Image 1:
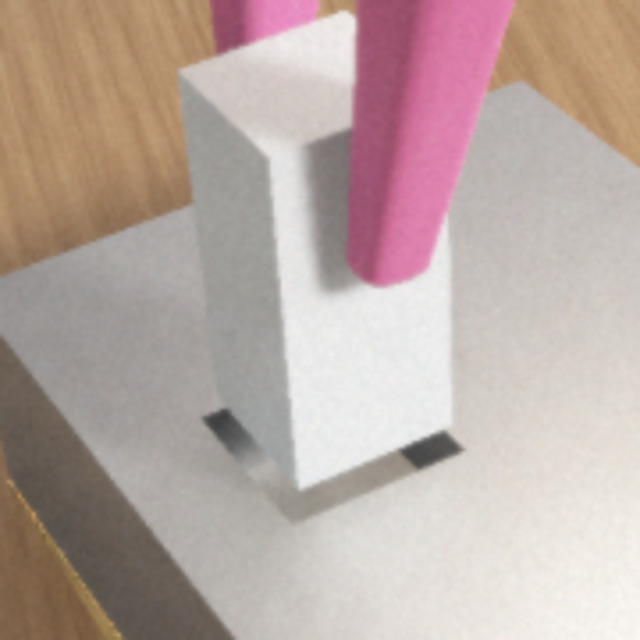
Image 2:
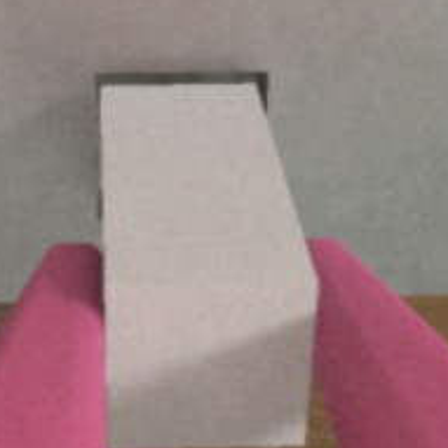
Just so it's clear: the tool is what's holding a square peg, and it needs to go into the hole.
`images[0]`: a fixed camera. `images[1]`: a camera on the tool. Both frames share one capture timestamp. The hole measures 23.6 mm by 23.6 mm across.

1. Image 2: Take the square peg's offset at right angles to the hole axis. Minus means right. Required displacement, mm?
-1 mm
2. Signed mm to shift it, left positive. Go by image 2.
-1 mm
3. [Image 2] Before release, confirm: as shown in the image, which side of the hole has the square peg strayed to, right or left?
Left
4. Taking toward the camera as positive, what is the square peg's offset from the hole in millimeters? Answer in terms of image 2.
1 mm
